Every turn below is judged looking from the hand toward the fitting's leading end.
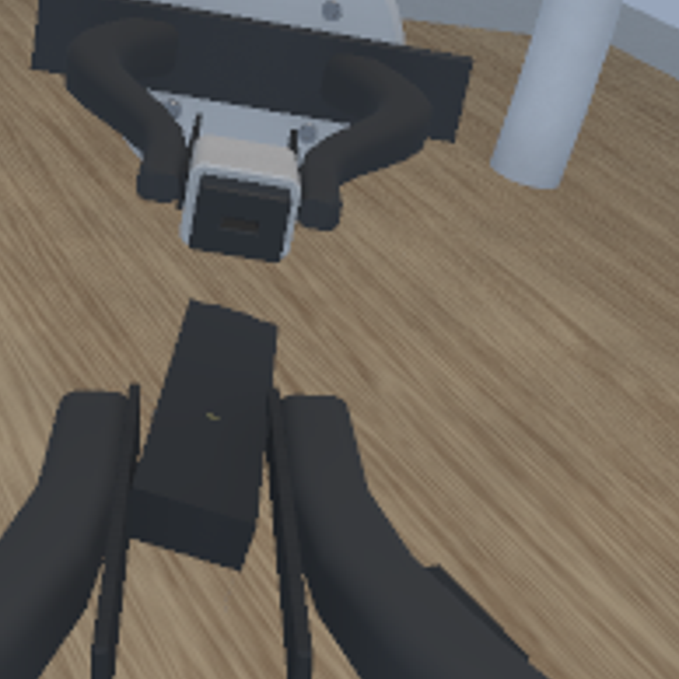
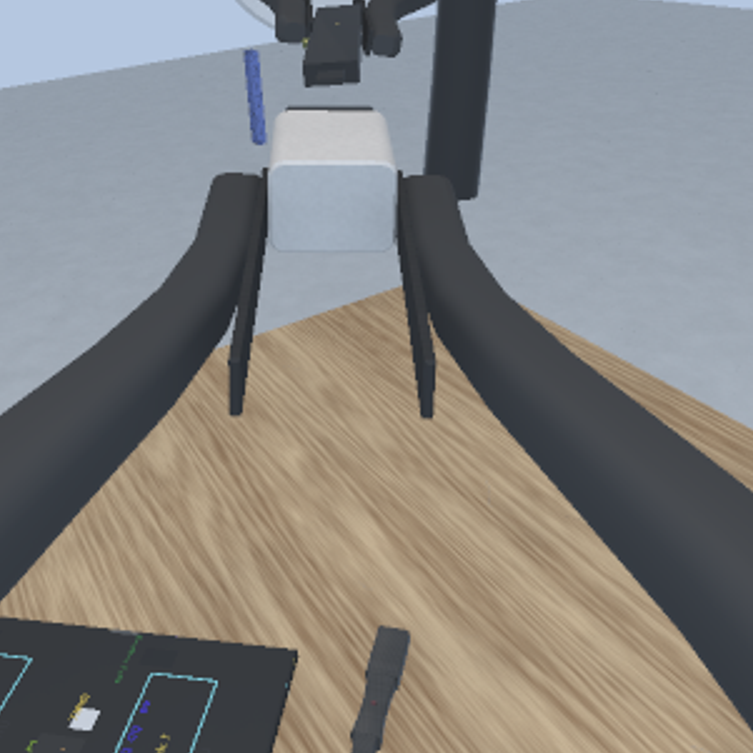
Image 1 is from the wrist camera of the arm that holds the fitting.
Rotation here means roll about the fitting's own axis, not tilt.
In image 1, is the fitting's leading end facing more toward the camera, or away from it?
Away

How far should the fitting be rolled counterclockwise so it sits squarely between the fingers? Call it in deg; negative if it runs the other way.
15
